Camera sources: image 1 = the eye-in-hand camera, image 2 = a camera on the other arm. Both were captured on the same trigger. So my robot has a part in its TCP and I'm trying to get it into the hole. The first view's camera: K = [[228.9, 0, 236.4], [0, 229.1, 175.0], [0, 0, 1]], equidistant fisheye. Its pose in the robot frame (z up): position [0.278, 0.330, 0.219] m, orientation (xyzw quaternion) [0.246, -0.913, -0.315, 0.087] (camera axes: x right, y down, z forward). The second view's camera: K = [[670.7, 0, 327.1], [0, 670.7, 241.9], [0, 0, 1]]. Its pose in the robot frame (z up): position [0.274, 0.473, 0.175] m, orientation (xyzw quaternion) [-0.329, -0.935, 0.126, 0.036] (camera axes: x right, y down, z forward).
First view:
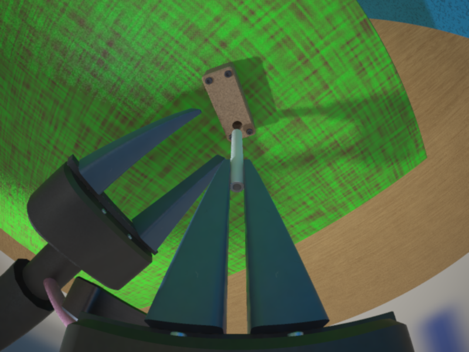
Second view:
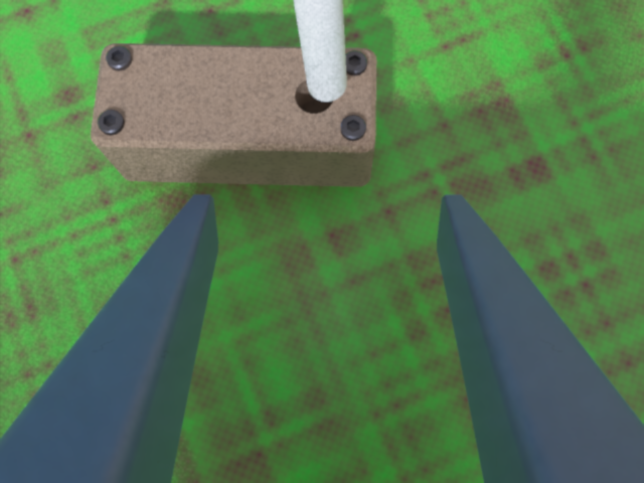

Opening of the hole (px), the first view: (237, 125)
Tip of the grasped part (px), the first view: (236, 133)
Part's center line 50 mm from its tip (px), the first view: (236, 163)
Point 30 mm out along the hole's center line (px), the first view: (237, 141)
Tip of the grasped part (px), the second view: (327, 83)
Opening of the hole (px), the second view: (314, 95)
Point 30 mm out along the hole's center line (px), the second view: (309, 26)
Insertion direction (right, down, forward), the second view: [0.01, 0.26, 0.97]
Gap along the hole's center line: 9.4 mm
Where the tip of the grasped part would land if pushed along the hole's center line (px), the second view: (327, 102)
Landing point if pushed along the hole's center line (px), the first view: (236, 129)
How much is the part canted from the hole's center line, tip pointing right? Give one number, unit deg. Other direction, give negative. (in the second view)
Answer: 2
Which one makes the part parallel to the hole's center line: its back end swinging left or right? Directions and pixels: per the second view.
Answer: Right
